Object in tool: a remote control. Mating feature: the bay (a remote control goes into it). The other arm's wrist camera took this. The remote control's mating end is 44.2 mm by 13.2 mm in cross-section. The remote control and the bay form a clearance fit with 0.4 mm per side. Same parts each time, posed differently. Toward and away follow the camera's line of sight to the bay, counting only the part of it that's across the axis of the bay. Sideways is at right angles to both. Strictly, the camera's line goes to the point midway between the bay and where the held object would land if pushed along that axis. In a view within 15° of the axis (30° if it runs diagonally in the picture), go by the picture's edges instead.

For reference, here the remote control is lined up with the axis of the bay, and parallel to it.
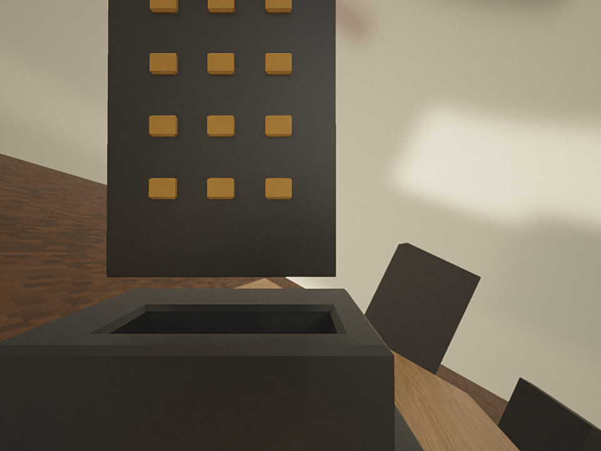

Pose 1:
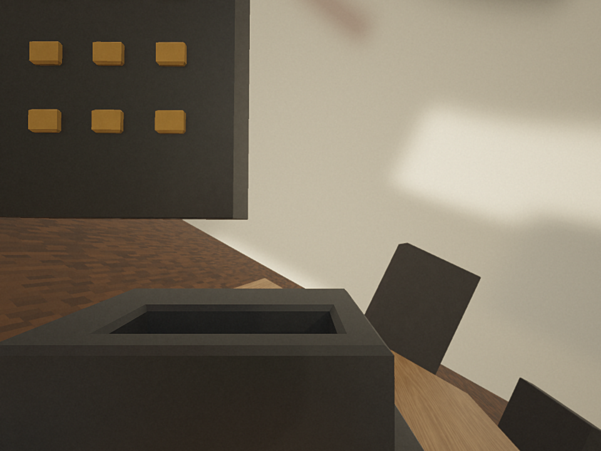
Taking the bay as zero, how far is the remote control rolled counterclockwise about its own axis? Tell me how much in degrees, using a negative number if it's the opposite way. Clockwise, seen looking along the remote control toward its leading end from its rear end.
0

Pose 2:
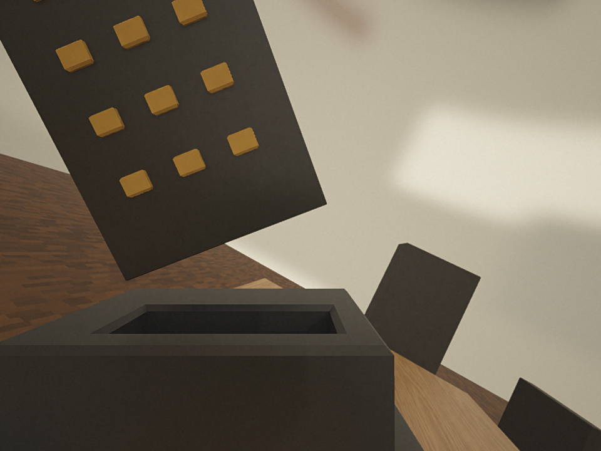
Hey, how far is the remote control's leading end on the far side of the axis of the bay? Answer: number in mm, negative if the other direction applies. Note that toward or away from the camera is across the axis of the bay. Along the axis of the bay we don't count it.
+2.5
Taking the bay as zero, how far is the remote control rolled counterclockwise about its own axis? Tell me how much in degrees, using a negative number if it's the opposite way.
0

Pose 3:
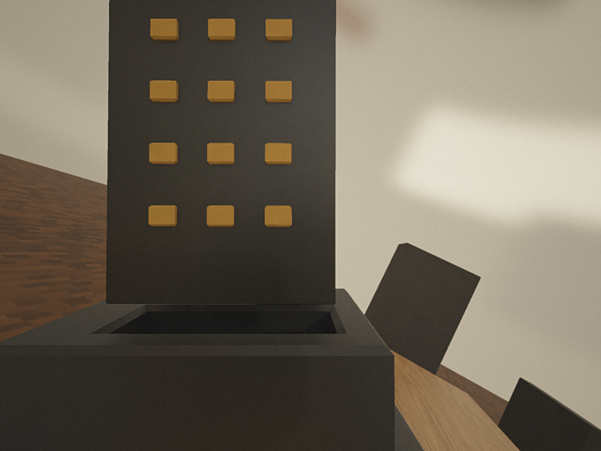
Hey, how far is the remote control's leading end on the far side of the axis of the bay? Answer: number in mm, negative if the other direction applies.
+0.2
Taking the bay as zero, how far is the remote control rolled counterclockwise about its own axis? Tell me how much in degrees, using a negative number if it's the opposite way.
0

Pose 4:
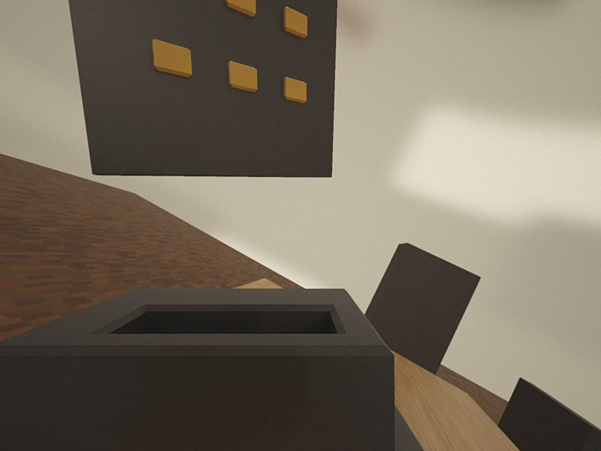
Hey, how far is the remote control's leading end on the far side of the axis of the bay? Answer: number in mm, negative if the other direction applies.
-2.9
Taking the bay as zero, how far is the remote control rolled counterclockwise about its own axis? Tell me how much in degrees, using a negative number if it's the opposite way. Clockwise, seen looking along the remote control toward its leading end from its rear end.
+35

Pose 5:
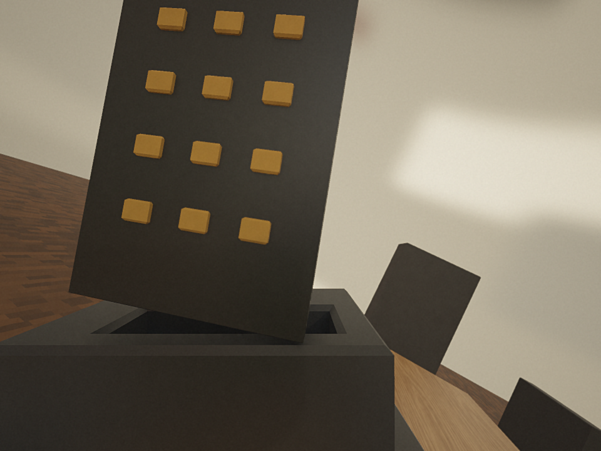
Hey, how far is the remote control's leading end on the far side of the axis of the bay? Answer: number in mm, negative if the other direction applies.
-2.3
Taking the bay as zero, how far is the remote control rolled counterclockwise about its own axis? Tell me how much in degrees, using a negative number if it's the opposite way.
-6

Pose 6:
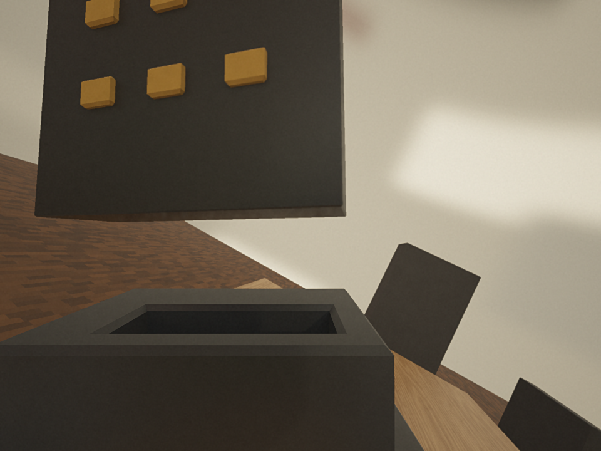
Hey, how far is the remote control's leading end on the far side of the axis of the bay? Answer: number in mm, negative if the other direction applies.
-15.6
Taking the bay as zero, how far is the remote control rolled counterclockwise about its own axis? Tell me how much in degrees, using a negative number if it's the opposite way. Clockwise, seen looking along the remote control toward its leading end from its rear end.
-13

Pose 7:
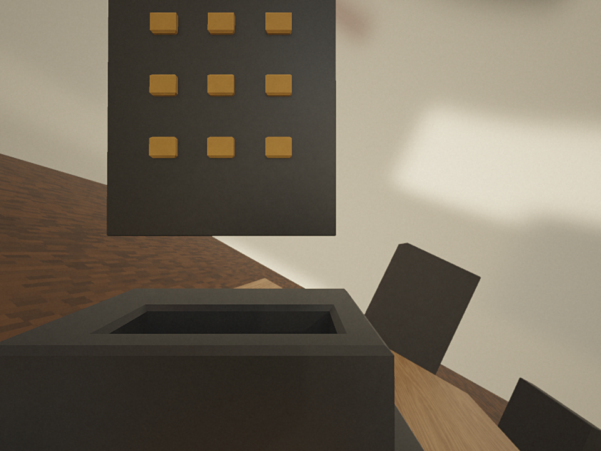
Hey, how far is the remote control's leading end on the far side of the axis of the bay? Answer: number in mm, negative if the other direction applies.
0.0
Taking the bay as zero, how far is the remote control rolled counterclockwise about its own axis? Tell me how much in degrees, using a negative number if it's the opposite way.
0
